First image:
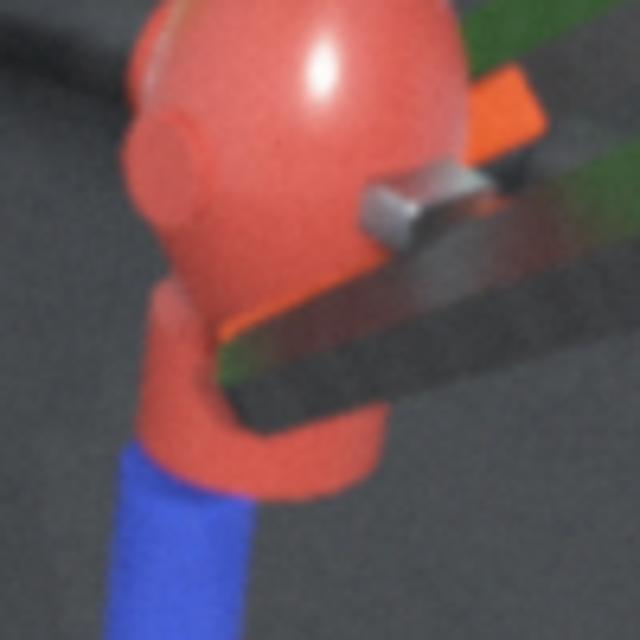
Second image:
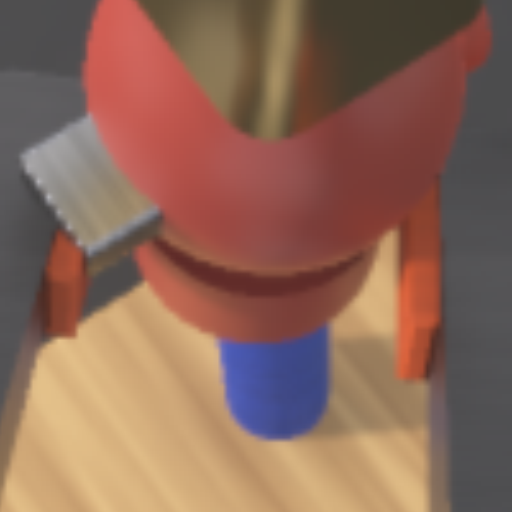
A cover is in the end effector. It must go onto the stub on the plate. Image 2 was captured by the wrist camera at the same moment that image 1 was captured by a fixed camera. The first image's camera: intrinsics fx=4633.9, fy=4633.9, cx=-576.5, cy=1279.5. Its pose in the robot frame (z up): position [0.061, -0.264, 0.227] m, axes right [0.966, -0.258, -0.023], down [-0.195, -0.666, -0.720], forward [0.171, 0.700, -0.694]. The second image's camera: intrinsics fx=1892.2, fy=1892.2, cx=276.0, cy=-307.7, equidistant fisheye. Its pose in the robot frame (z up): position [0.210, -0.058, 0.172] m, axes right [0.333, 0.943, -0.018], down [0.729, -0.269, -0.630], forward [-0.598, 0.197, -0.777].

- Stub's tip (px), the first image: [189, 465]
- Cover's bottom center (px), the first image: [257, 440]
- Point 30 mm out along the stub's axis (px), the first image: [238, 20]
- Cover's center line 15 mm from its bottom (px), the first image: [289, 214]
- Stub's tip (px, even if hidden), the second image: [265, 186]
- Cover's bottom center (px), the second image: [255, 229]
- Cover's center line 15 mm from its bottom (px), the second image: [268, 126]
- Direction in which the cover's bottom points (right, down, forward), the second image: [-0.06, 0.61, 0.79]
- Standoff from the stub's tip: 2 mm
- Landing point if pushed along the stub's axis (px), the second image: [256, 244]
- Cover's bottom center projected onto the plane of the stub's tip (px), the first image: [253, 472]
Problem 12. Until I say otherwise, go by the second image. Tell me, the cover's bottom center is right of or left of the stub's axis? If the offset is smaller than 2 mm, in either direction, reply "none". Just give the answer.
none
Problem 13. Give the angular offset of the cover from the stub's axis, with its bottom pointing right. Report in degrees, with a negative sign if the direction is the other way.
-4
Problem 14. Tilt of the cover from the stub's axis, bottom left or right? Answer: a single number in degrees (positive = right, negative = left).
-4
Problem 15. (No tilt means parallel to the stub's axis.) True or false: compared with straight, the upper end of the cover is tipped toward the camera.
True
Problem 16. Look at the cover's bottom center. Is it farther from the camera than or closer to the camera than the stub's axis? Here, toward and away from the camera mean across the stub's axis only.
Closer
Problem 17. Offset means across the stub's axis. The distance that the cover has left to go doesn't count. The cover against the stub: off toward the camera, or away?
toward the camera
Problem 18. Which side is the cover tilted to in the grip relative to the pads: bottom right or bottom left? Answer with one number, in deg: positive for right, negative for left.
0
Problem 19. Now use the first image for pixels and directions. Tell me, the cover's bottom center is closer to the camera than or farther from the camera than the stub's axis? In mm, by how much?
0 mm
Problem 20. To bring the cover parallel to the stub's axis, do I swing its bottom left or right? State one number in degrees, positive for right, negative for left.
1
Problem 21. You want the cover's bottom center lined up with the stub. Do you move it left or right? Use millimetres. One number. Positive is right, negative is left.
-4
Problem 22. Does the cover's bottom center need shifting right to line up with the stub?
No
